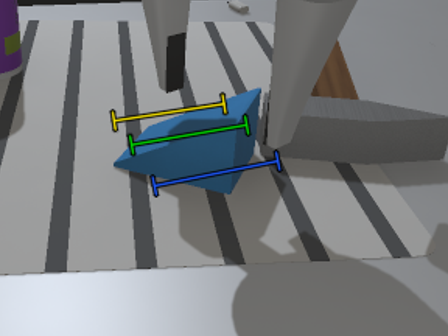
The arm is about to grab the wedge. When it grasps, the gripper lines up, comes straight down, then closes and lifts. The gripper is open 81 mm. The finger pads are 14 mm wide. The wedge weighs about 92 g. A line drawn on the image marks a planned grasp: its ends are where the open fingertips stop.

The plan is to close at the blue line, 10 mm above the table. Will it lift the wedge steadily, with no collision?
No
